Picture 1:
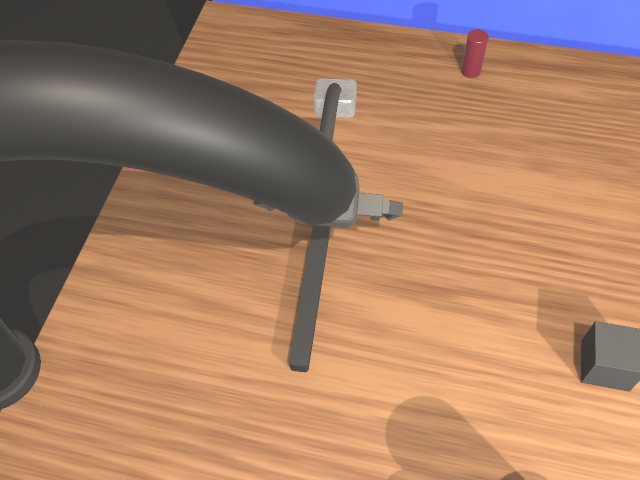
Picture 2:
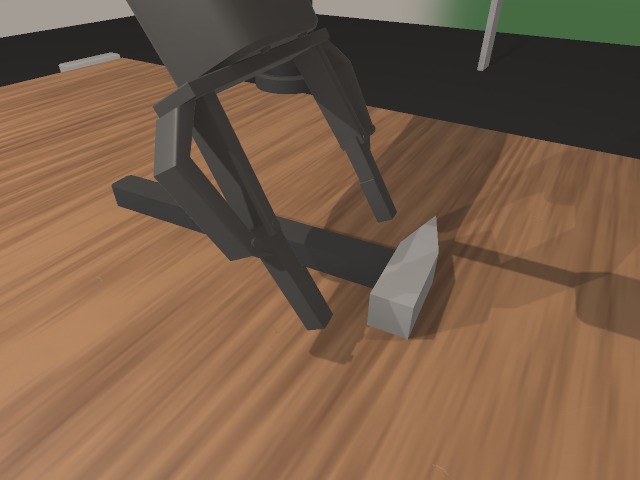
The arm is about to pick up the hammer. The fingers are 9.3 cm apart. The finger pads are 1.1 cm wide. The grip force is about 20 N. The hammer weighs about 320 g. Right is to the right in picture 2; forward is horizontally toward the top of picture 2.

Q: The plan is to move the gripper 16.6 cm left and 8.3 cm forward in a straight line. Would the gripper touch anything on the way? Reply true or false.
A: false
